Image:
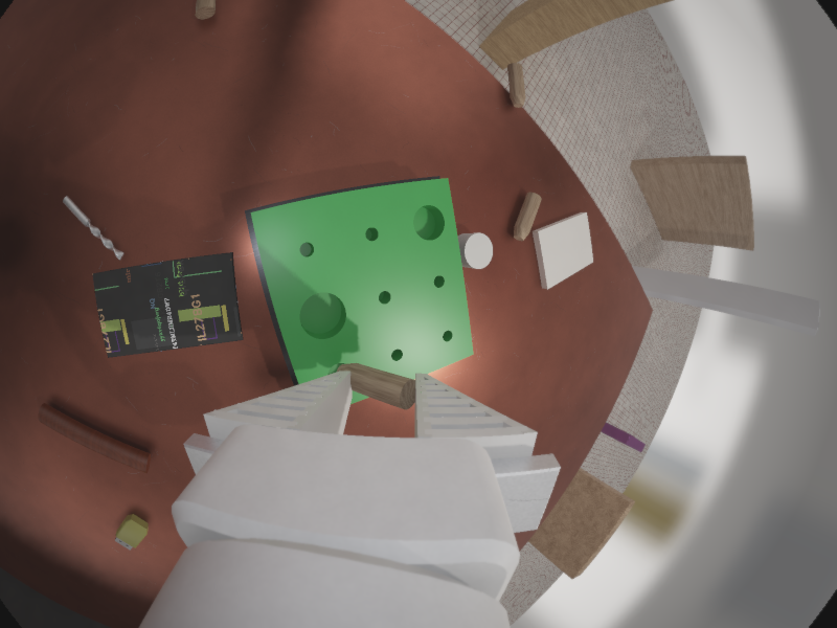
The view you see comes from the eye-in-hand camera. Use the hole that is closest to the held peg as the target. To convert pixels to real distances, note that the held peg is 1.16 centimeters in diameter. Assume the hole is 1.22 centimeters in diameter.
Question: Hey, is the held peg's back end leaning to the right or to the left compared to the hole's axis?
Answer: Right
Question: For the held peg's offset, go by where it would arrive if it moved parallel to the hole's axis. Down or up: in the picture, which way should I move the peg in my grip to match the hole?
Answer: down
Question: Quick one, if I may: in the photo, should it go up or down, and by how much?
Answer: Down, 5.0 mm
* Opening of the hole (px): (340, 375)
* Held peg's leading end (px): (342, 372)
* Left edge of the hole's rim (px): (327, 377)
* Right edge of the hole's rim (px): (352, 373)
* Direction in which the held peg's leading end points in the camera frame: [-0.82, -0.10, 0.57]
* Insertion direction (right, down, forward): [-0.45, -0.19, 0.87]
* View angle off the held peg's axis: 45.2 deg
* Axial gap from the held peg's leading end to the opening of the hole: 8.5 mm
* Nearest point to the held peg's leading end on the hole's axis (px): (344, 382)
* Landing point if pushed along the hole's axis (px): (338, 365)
